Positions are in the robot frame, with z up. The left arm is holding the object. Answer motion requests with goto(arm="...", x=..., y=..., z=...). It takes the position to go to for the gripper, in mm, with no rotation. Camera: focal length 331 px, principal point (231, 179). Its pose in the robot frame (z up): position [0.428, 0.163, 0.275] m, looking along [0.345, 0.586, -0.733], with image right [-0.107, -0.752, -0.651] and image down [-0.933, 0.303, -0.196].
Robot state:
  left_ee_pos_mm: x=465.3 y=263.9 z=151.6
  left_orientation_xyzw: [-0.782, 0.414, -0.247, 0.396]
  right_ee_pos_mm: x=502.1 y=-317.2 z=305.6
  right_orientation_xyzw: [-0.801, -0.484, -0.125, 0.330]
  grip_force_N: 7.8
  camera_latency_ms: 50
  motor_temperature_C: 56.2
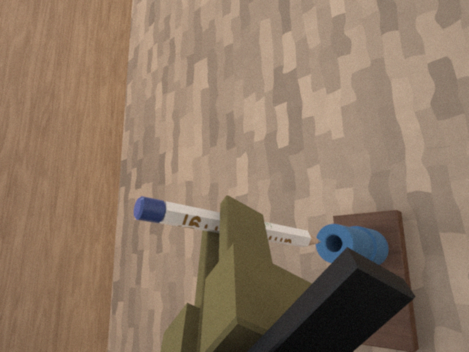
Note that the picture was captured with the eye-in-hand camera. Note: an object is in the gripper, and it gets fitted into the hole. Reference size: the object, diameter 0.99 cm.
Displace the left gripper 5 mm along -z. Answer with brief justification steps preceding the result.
Now at x=465.3 y=263.9 z=151.6
Move by x=0.0 y=0.0 z=-5.0
x: 465.3 + 0.0 = 465.3
y: 263.9 + 0.0 = 263.9
z: 151.6 - 5.0 = 146.6
Final answer: goto(arm="left", x=465.3, y=263.9, z=146.6)
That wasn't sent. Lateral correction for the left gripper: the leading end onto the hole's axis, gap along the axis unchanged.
goto(arm="left", x=465.4, y=263.9, z=151.6)
